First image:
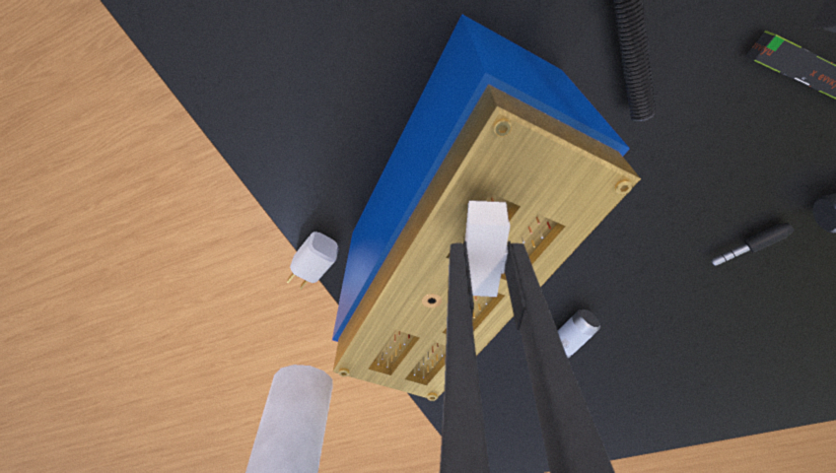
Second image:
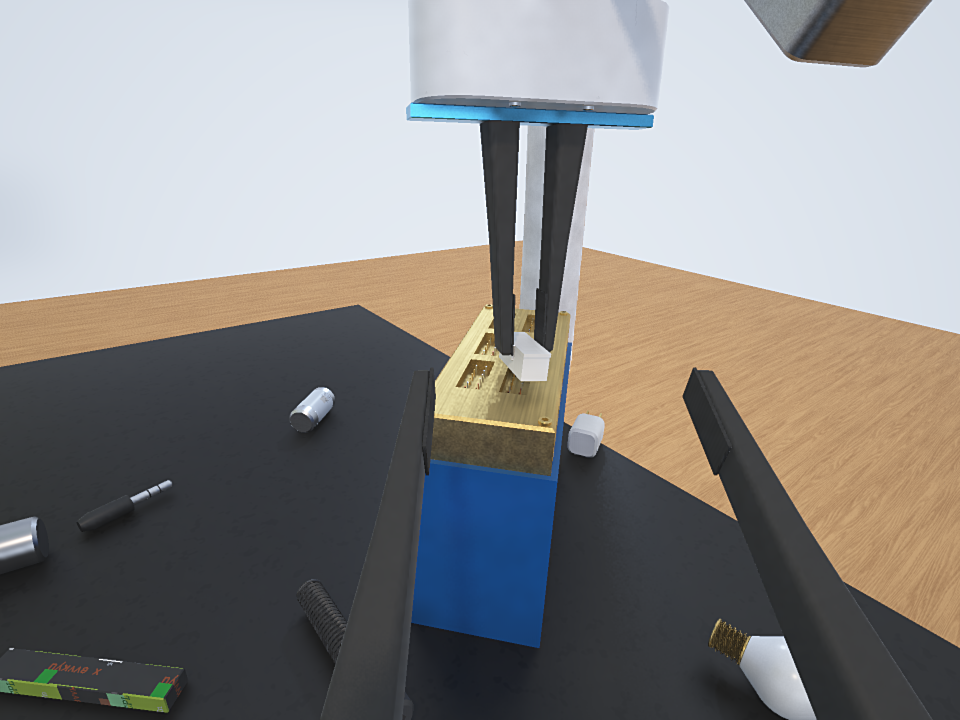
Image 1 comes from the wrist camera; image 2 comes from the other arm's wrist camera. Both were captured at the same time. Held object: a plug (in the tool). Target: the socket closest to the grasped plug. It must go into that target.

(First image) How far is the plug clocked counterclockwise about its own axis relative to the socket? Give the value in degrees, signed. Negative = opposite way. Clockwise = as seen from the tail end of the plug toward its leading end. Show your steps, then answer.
Across its leading end, its midline runs from (465, 236) to (499, 238)
Matched to the socket, that would run from (467, 231) to (496, 243)
So it's rolled about 26° counterclockwise
Answer: 26

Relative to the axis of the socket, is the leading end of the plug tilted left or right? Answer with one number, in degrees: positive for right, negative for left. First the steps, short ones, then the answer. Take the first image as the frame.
Leading end at (482, 237)
10 mm back along its center line: (483, 253)
If it were straight, that would be at (485, 252)
The difference has a component of 2.2 px left
At about 2.45 px/mm, that's 2.2 / 2.45 = 0.9 mm
Its tail end leans asin(0.9 / 10) = 5° that way, so its leading end points right
Answer: 5

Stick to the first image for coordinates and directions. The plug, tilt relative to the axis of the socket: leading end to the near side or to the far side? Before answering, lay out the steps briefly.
Leading end at (482, 237)
10 mm back along its center line: (483, 253)
If it were straight, that would be at (485, 252)
The difference has a component of 0.9 px to the far side
At about 1.83 px/mm, that's 0.9 / 1.83 = 0.5 mm
Its tail end leans asin(0.5 / 10) = 3° that way, so its leading end points to the near side
Answer: near side

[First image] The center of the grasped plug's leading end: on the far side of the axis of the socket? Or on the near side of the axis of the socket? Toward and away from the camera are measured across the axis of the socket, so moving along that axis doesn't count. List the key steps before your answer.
The first image: leading end at (482, 237), socket at (481, 233)
The second image: leading end at (521, 368), socket at (517, 378)
Let g be the gap along the axis, d the offset away from the first image's camera, and s the offset to the right in the first image
s ≈ 0.1 mm
In the first image it looks 1.9 mm out along the axis: 0.62 g + 0.78 d = 1.9
In the second image it looks 5.4 mm out along the axis: 0.9 g + 0.35 d - 0.24 s = 5.4
Solving: g = 7.4 mm, d = -3.4 mm
Answer: near side

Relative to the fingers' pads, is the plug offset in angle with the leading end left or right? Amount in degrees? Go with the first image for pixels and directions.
right, 4°

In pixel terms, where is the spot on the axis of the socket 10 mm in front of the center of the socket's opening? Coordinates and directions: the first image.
(484, 247)

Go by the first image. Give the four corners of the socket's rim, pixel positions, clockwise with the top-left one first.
(490, 193), (520, 206), (473, 268), (445, 257)

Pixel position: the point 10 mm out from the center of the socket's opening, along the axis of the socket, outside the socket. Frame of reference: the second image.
(518, 362)

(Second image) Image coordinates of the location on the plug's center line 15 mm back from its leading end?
(524, 343)

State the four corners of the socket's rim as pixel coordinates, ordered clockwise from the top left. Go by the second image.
(509, 363), (534, 365), (526, 395), (498, 392)

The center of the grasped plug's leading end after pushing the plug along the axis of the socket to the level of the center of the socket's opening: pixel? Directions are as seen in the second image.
(520, 380)

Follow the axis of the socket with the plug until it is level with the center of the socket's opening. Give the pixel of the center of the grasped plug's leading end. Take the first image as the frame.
(480, 227)
